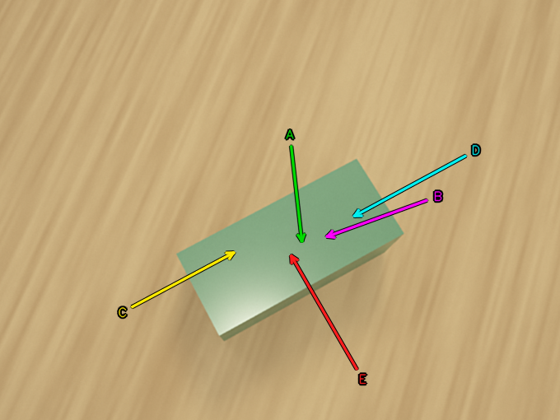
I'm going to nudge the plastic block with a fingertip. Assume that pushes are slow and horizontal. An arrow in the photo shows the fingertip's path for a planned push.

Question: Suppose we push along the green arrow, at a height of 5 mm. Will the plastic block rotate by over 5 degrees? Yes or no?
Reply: Yes
